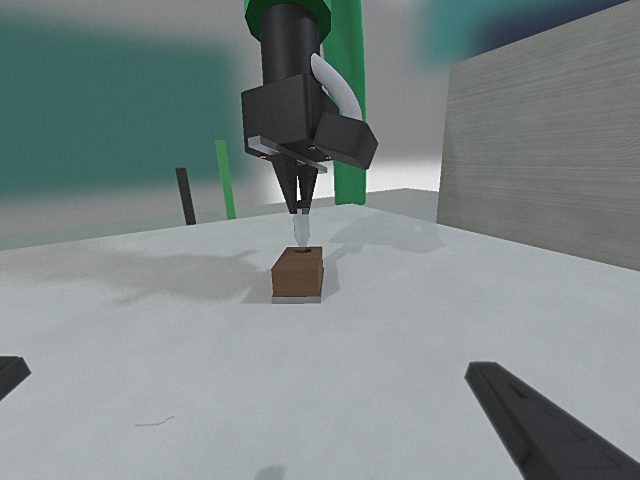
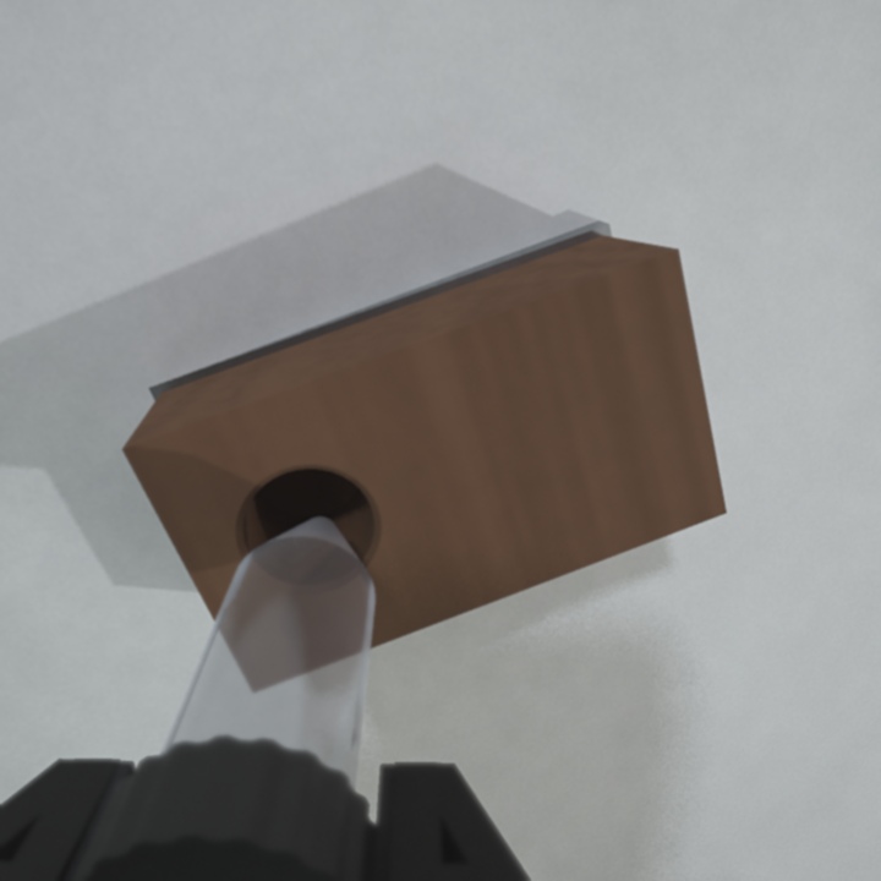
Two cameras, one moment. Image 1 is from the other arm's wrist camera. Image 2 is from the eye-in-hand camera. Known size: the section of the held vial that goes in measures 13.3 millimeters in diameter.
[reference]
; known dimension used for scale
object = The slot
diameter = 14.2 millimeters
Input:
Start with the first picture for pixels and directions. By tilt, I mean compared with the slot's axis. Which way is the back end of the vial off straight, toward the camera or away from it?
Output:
Away from the camera, by 9.7°.
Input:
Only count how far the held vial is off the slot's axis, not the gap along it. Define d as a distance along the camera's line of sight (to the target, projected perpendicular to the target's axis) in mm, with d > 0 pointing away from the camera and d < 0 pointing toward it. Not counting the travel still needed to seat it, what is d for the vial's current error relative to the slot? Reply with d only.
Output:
-1.2
